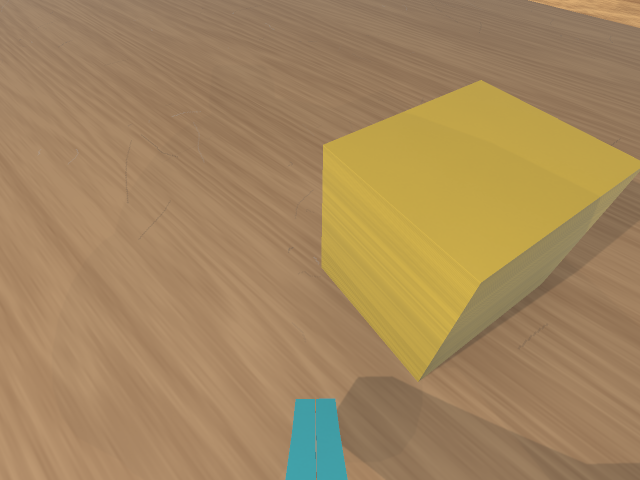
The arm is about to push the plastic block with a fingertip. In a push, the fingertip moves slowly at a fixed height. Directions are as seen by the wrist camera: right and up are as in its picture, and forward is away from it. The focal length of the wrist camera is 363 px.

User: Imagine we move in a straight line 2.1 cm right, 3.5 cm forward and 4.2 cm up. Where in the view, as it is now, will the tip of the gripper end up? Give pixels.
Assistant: [367, 273]

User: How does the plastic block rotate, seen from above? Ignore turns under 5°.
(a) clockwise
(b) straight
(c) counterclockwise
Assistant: a

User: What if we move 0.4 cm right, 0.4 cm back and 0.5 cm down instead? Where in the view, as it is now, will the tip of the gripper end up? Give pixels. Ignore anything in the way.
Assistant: [327, 443]

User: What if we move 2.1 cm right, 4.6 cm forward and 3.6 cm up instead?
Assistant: [365, 284]
